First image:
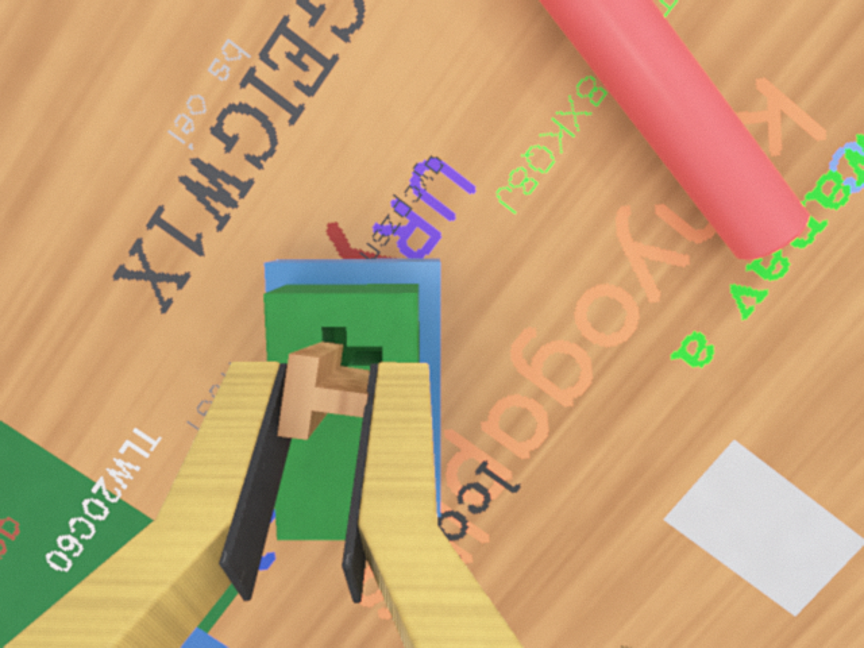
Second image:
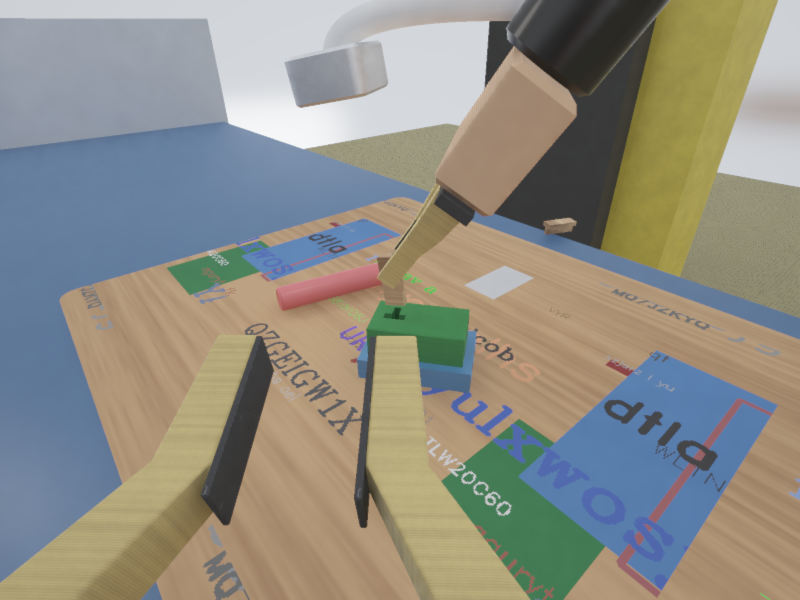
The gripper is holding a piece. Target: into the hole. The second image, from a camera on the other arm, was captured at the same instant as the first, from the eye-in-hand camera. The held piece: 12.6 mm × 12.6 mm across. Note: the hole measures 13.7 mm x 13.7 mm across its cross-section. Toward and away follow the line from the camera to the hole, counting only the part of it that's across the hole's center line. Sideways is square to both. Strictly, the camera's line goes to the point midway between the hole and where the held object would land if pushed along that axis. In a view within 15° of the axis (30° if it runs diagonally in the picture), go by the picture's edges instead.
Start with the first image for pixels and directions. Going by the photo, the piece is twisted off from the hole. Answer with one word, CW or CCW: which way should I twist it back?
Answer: CCW
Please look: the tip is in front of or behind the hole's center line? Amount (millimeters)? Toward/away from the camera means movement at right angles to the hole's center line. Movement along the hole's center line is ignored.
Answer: 1.6 mm behind
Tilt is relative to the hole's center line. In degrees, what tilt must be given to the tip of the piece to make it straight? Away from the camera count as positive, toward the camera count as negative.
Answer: -9°
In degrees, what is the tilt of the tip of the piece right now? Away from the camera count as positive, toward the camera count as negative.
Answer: +9°
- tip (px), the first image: (347, 375)
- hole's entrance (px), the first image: (352, 356)
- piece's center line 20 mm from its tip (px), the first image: (335, 389)
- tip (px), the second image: (398, 300)
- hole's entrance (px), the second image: (395, 313)
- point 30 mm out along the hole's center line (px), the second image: (394, 272)
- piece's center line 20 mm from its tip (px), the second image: (393, 271)
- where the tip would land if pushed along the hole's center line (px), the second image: (398, 313)
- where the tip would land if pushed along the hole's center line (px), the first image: (353, 364)
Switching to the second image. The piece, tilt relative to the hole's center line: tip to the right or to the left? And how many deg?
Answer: 8° right
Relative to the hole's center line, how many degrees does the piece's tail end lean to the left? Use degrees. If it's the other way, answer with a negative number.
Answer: 8
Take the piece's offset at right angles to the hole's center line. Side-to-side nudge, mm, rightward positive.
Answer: -1.9 mm
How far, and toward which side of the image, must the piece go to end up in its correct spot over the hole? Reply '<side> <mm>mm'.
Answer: left 1.9mm
